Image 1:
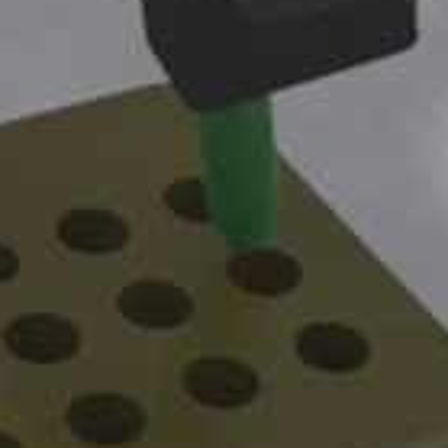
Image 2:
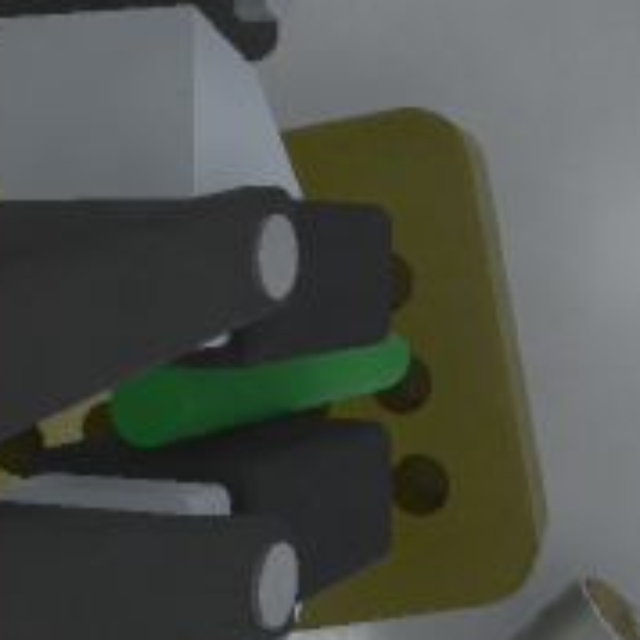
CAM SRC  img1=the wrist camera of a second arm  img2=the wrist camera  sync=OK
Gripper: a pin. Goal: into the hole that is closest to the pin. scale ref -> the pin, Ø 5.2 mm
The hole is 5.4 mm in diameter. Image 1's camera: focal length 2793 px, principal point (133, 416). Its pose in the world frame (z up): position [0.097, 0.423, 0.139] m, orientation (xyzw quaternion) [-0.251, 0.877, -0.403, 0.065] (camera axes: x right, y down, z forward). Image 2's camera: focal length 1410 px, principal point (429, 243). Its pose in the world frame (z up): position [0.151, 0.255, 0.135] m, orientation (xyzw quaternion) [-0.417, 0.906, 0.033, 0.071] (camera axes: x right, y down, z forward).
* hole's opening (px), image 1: (263, 271)
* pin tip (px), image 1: (246, 235)
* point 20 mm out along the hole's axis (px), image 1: (300, 35)
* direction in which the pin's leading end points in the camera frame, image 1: [0.10, 0.69, 0.71]
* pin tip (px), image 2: (392, 355)
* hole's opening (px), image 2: (401, 383)
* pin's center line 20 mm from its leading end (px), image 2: (288, 375)
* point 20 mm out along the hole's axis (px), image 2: (352, 410)
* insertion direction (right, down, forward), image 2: [0.16, 0.00, 0.99]
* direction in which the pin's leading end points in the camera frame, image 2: [0.35, 0.00, 0.94]
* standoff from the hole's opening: 1.4 mm
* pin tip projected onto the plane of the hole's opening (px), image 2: (395, 353)
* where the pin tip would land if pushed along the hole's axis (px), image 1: (244, 250)
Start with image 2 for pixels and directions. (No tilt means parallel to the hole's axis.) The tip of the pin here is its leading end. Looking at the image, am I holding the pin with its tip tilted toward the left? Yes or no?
No
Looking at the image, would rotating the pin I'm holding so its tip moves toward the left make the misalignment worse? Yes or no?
No
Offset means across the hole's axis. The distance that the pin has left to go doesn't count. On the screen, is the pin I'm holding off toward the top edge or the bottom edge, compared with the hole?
top
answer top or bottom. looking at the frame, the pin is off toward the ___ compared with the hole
top
